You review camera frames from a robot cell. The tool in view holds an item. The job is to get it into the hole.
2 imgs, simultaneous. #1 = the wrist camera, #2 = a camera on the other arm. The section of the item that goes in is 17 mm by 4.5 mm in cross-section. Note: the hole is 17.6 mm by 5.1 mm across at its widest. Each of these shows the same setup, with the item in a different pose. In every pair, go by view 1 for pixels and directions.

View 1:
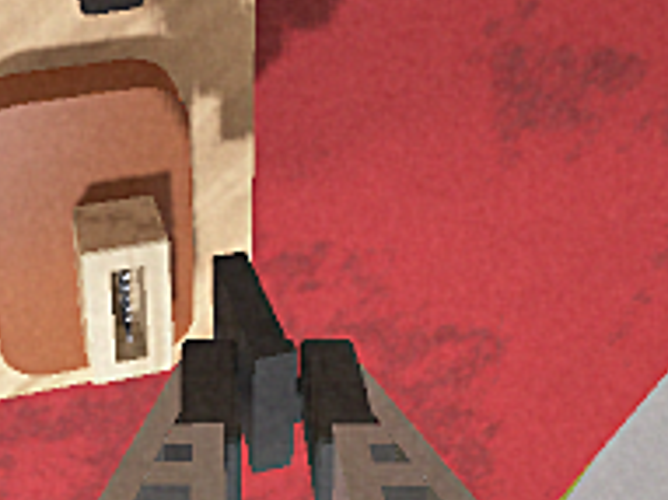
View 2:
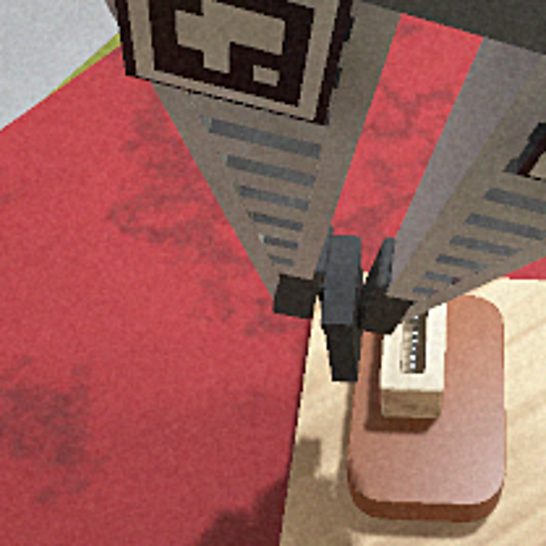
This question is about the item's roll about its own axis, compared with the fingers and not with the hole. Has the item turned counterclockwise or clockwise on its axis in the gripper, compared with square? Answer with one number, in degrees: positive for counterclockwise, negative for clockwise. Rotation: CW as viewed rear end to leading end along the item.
0.4
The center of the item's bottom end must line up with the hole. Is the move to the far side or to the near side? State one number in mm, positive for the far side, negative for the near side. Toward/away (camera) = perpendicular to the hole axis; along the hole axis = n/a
7.5
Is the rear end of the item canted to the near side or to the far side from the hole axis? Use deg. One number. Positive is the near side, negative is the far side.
0.0
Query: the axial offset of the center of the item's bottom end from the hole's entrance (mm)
12.0

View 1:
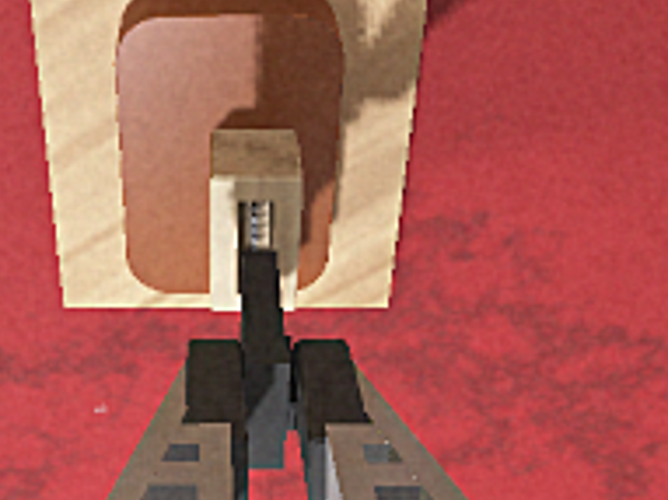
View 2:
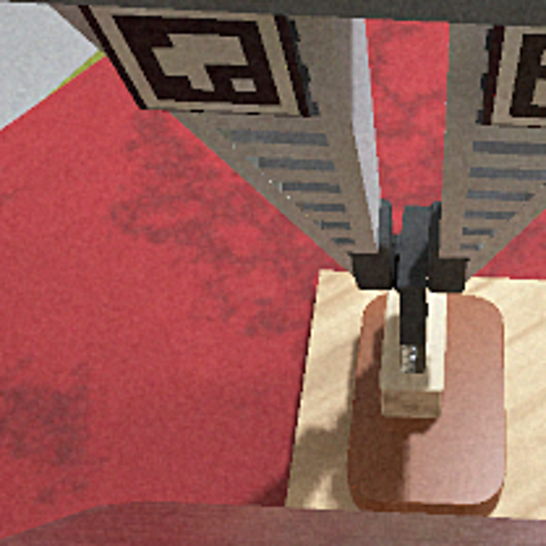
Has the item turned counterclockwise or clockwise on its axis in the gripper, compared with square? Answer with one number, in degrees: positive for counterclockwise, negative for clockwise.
0.0
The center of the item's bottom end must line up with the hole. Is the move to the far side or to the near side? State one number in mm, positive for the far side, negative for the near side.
0.0
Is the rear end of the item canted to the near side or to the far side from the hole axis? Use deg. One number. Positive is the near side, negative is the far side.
0.0
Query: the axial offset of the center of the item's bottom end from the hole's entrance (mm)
9.1
